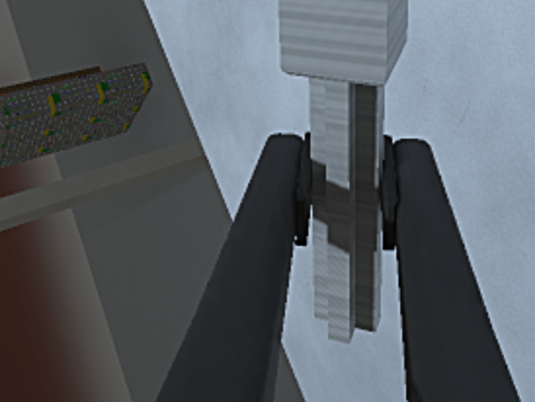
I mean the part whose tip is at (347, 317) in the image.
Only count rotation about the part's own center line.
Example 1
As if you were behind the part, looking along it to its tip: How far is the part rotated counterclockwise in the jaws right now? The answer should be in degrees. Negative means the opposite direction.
-15
